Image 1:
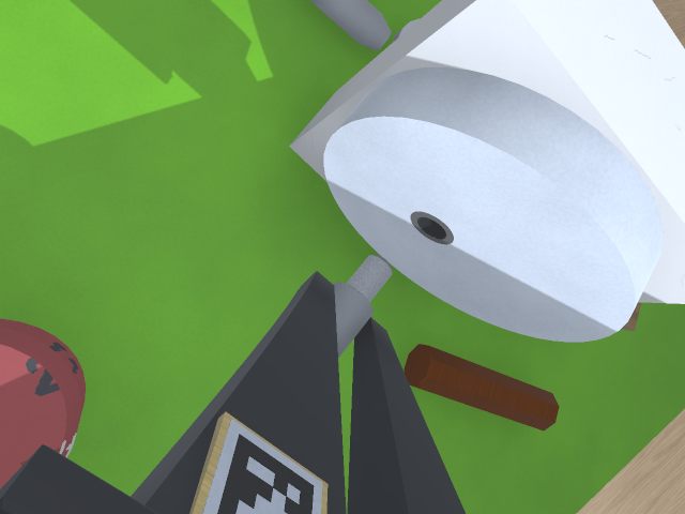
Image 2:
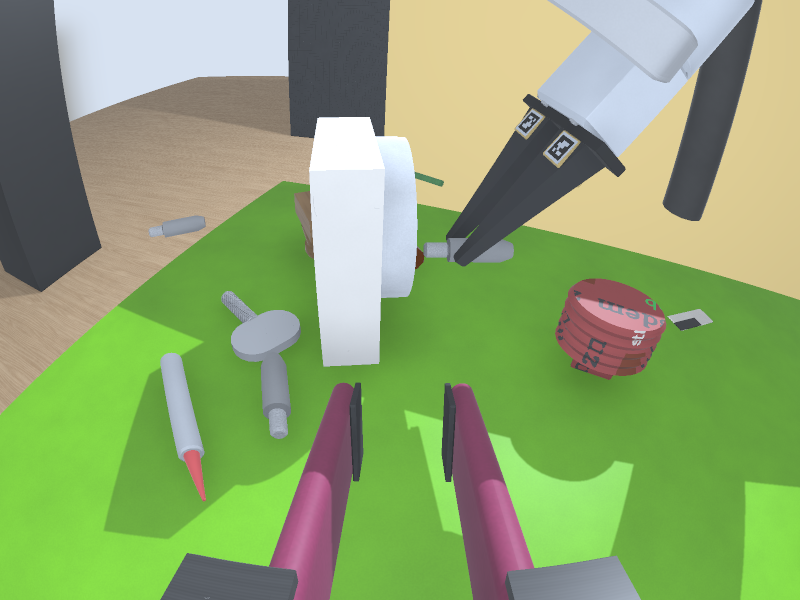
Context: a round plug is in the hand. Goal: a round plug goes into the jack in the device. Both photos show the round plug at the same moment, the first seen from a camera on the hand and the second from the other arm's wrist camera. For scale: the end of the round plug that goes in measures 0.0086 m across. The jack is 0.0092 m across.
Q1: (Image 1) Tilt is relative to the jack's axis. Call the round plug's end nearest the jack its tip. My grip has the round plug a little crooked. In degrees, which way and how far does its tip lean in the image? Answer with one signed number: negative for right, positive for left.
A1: -3.4°
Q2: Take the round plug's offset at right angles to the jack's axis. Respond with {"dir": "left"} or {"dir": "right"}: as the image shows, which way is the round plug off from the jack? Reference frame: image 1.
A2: {"dir": "left"}
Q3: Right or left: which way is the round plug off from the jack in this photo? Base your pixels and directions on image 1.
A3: It's off to the left.
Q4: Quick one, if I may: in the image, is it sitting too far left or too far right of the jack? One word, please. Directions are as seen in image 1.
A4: left
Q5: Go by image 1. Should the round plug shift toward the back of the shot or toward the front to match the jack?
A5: Toward the front
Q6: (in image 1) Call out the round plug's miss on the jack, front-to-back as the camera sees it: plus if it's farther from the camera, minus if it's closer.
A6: +12 mm
